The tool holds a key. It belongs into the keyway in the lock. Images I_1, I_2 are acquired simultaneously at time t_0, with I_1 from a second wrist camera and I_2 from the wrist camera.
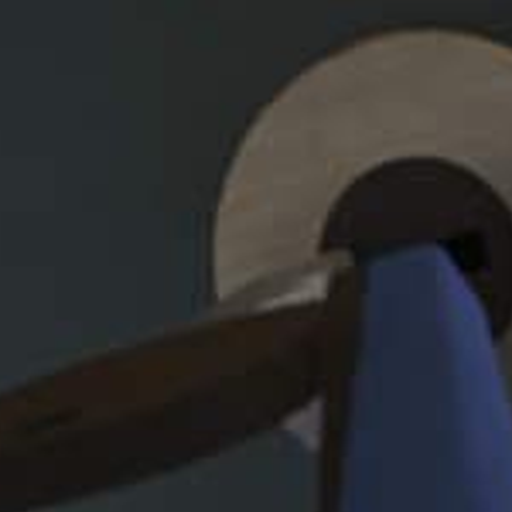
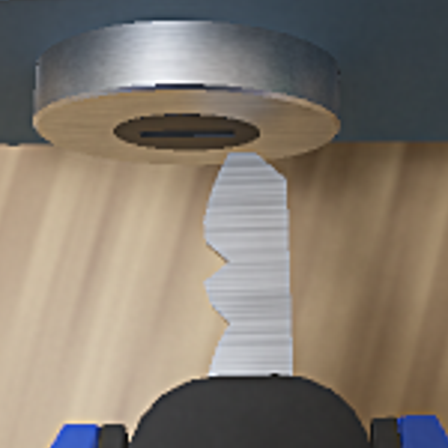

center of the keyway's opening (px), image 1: (420, 266)
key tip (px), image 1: (330, 267)
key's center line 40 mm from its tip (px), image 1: (63, 447)
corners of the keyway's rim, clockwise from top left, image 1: (350, 265), (480, 227), (491, 268), (361, 304)
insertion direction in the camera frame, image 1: [0.30, -0.23, 0.93]
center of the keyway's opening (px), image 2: (186, 133)
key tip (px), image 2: (242, 155)
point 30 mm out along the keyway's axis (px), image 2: (184, 437)
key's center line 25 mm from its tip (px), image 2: (248, 406)
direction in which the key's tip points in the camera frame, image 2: [-0.03, -0.97, 0.24]
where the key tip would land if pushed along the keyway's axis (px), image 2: (242, 136)
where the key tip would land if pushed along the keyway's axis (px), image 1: (340, 264)
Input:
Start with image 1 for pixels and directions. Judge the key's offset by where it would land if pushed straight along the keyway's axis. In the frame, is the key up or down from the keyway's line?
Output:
It's up from the line in the frame.
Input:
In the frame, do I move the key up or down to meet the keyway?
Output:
down
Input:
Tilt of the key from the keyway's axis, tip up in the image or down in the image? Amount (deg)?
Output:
up, 6°
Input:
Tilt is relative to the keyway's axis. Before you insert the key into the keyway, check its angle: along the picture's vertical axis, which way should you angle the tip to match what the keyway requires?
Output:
Down
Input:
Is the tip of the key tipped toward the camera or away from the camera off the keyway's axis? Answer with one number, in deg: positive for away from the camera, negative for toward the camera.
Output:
-2
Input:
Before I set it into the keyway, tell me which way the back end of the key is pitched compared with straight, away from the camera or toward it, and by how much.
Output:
Away from the camera by 2°
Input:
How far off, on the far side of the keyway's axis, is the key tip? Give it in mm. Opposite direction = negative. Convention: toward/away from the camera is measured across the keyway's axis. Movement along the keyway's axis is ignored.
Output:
5.4
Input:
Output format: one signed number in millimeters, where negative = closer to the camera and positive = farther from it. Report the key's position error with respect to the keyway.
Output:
5.4
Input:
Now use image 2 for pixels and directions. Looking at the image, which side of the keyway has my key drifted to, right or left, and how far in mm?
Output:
Right, 5.6 mm
